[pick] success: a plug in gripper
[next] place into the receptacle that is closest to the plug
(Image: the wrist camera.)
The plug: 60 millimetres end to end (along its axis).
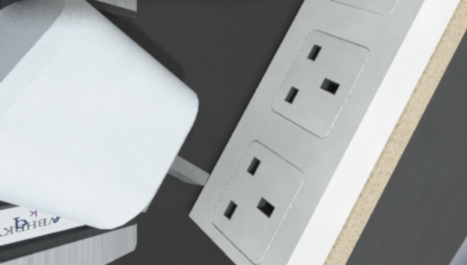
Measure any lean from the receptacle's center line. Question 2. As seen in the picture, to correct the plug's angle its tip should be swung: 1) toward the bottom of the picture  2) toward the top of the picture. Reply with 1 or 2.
2

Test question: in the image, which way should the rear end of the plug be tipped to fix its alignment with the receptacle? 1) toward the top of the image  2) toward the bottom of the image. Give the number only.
2

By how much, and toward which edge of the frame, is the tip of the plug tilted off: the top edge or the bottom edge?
15.4° toward the bottom edge

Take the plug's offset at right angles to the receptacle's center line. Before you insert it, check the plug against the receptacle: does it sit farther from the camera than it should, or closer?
Closer

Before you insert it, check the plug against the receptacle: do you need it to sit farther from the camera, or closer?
Farther

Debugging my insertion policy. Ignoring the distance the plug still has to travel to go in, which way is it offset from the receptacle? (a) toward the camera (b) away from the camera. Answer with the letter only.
a

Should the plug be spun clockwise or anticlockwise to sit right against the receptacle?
clockwise

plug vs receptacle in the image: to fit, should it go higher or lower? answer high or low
low

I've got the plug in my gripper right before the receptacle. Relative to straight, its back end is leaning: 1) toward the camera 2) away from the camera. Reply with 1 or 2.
1

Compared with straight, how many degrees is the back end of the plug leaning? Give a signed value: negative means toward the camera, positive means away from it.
-6.9°

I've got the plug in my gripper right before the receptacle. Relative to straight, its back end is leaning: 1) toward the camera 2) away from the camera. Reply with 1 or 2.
1
